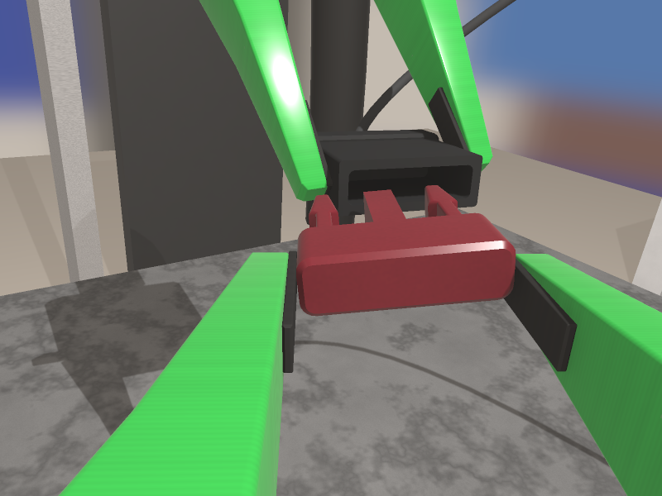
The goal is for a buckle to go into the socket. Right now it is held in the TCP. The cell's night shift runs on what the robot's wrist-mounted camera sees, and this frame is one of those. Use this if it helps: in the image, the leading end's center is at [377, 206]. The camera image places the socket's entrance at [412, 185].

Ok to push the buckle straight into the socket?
Not yet. Tilt the buckle's tail end 14.1° to the right, pivoting on its leading end. Twist it 5.8° clockwise, as seen from its tail end. Move the buckle 10.2 mm to the right and 3.5 mm toward the top of the picture. Then guide it straight in.
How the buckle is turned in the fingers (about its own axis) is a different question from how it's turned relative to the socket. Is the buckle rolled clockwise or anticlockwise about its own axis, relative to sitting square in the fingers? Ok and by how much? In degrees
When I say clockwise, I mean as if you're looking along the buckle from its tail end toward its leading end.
anticlockwise, 5.8°
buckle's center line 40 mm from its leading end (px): [407, 281]
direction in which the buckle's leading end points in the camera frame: [-0.04, -0.39, 0.92]
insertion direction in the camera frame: [-0.28, -0.35, 0.89]
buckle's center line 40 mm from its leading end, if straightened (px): [465, 273]
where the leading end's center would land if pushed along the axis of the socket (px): [372, 202]
